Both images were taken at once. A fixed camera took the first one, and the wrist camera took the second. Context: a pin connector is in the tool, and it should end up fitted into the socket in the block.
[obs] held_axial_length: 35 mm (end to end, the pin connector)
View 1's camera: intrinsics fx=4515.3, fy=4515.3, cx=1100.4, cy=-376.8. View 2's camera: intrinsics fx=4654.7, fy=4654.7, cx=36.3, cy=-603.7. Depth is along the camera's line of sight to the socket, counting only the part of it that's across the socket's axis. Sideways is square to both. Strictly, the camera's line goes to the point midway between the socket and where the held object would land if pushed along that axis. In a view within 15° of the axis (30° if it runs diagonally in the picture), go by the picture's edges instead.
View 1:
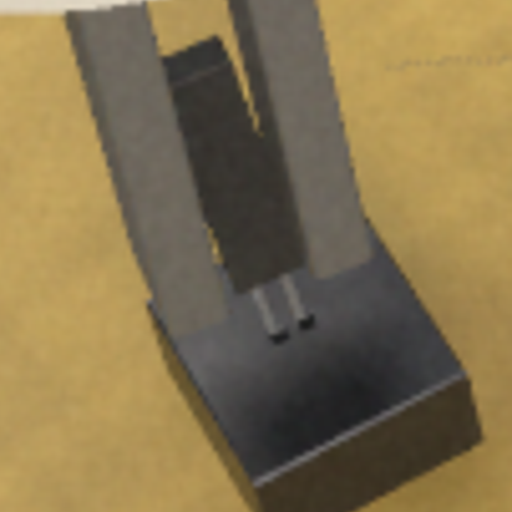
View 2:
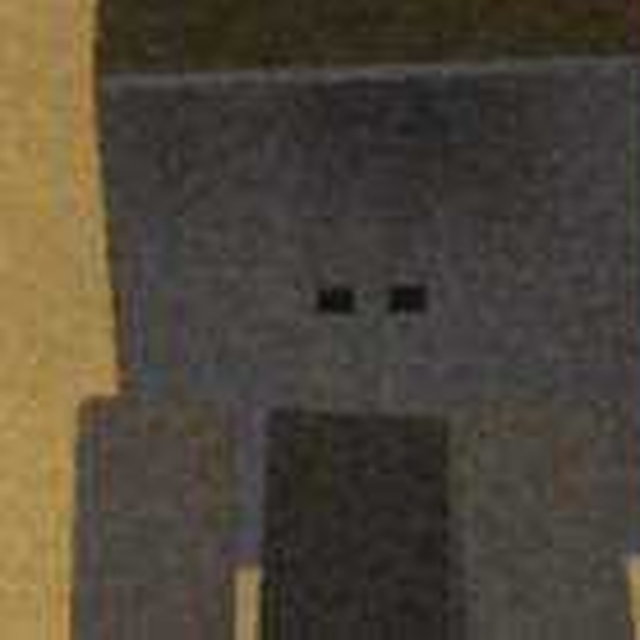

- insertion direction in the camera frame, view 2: [0.04, -0.42, 0.90]
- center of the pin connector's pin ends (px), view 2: (359, 326)
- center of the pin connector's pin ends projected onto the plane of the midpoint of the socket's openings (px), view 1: (288, 331)
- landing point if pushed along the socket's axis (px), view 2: (358, 302)
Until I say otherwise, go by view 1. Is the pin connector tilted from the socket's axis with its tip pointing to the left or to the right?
right
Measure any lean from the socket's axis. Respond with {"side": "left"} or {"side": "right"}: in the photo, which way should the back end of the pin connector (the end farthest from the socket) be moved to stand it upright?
{"side": "right"}
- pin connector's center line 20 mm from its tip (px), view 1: (232, 178)
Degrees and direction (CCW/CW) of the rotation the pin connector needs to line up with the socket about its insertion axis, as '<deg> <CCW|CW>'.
6 CCW
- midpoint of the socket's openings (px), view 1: (293, 329)
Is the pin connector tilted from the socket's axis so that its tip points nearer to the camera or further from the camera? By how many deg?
3° nearer
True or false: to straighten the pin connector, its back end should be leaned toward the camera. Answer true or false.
true
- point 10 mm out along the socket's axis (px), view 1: (273, 262)
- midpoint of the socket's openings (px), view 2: (371, 303)
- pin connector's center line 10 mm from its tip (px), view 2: (355, 490)
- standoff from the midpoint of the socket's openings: 1.4 mm
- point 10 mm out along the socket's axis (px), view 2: (377, 479)
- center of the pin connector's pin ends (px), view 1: (285, 322)
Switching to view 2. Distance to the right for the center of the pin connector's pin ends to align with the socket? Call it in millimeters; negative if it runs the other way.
0.5
